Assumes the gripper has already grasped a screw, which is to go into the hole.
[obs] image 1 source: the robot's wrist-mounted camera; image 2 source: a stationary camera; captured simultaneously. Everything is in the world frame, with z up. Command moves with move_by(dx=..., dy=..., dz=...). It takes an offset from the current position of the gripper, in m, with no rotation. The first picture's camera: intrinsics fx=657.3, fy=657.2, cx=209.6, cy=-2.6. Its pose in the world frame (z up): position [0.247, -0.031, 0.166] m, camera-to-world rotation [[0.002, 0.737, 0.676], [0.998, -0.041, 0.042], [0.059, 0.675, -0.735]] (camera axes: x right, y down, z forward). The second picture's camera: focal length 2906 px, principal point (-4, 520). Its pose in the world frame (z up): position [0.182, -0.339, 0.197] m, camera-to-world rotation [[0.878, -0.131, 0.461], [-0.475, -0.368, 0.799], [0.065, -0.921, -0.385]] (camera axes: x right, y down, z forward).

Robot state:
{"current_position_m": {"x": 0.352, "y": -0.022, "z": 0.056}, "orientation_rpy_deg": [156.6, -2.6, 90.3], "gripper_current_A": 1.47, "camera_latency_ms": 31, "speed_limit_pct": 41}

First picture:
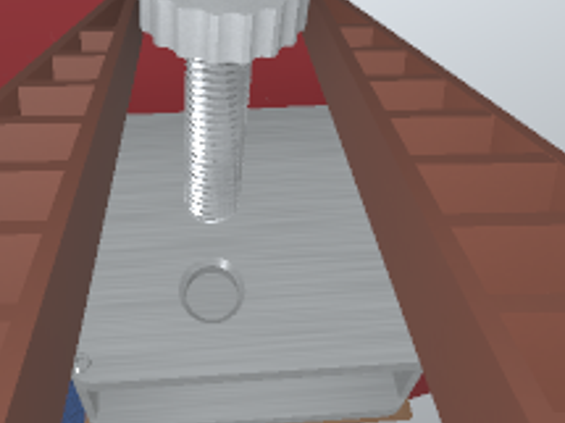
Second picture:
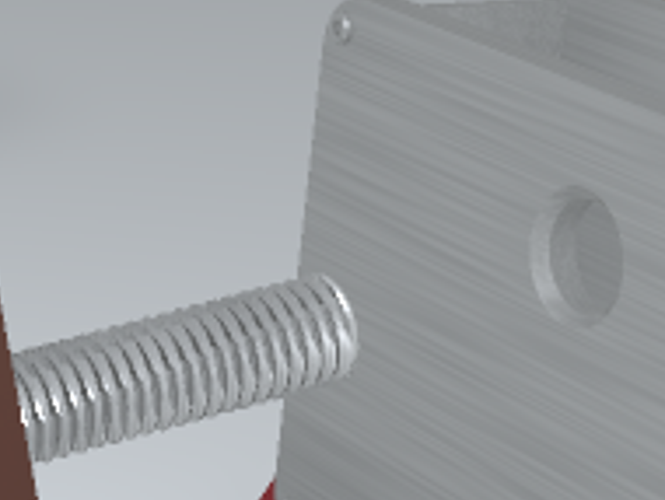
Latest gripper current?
1.47 A

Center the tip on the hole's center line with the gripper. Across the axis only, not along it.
move_by(dx=0.000, dy=0.000, dz=0.006)

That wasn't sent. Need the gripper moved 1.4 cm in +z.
move_by(dx=0.000, dy=0.000, dz=0.014)
